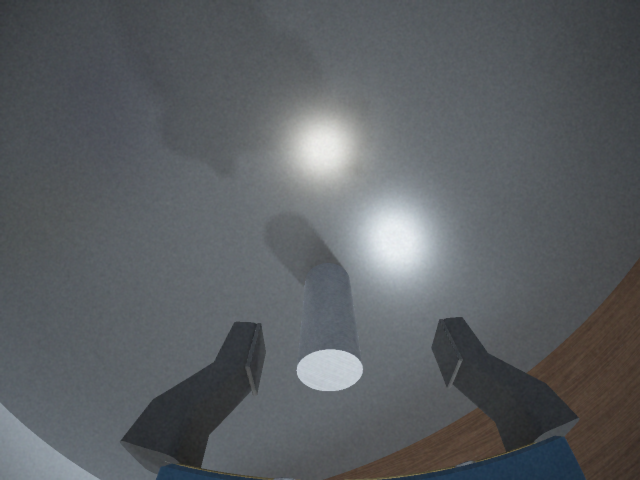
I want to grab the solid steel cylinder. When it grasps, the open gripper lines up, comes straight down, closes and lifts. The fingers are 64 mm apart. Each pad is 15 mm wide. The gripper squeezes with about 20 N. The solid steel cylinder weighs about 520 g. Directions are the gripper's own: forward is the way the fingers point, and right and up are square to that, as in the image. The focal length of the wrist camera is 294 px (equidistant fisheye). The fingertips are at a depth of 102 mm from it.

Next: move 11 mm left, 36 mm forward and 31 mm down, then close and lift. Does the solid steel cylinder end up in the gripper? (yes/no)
yes

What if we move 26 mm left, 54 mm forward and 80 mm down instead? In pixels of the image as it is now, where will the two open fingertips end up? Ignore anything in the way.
(254, 367) and (348, 369)

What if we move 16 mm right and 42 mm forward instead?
(310, 278) and (437, 275)

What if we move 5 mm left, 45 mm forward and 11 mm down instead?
(271, 293) and (395, 292)

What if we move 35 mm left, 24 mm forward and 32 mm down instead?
(213, 348) and (338, 352)

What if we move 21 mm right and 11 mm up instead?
(321, 315) and (490, 306)

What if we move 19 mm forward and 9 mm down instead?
(273, 324) and (418, 321)

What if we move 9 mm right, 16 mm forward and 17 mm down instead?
(294, 342) and (435, 337)

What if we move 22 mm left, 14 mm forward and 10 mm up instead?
(213, 292) and (375, 293)
